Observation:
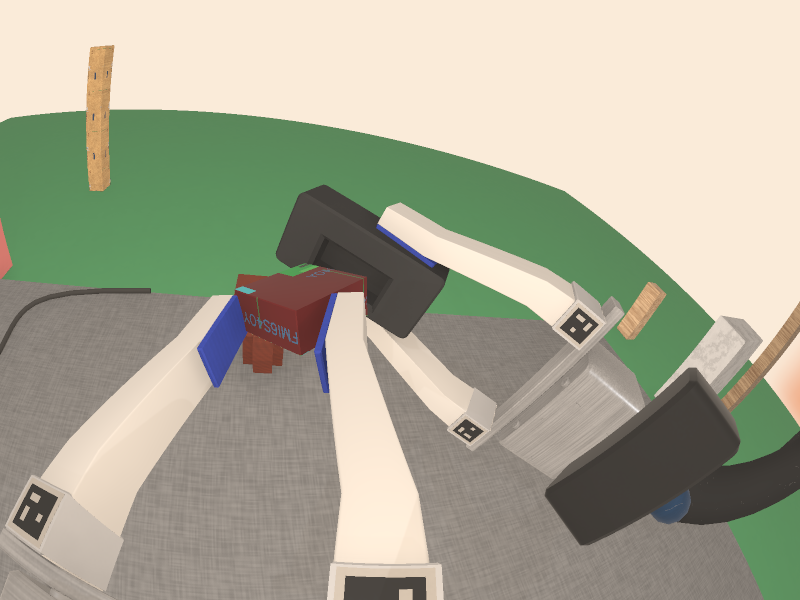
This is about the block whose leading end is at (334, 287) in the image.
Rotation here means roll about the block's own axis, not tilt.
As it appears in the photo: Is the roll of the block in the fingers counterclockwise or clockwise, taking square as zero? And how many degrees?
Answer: Clockwise, 2.9 deg
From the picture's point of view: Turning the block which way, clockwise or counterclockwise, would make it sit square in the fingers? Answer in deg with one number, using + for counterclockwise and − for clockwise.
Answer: 2.9
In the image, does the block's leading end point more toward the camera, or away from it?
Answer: Away
